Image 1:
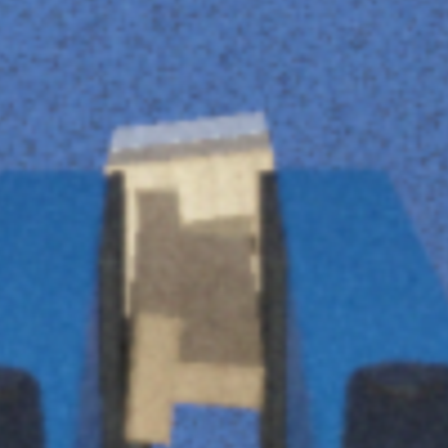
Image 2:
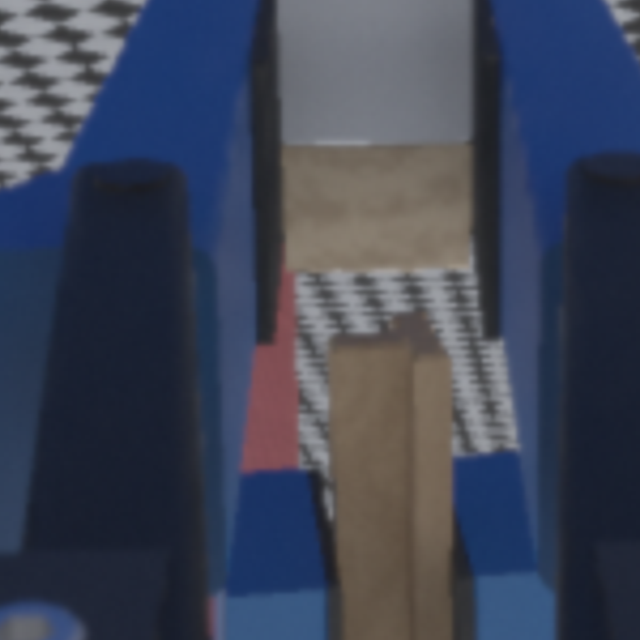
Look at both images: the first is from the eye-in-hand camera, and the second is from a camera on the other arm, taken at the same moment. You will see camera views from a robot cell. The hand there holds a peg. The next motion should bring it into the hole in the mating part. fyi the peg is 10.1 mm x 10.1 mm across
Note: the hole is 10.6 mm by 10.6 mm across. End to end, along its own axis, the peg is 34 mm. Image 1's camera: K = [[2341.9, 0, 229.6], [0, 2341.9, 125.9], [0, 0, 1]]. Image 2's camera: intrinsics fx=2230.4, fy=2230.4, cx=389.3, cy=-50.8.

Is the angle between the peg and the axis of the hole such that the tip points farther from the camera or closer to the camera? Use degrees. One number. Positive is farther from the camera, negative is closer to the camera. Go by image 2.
7

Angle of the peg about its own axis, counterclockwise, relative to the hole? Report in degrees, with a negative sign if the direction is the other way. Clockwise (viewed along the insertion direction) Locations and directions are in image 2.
-12

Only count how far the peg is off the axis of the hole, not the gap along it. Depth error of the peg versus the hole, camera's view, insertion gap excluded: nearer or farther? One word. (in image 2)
farther

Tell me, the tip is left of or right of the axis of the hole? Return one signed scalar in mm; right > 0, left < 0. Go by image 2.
0

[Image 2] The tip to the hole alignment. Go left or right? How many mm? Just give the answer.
0 mm
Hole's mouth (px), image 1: x=197, y=240
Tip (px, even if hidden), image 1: x=190, y=248
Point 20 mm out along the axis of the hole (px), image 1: x=198, y=282
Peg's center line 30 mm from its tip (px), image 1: x=196, y=365
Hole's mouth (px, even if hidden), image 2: x=377, y=228
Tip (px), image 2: x=384, y=336
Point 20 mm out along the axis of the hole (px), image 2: x=380, y=421
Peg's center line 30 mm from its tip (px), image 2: x=388, y=629
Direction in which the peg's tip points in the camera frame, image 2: [-0.01, -0.97, -0.25]
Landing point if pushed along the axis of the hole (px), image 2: x=383, y=219
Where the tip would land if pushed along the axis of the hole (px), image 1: x=190, y=224
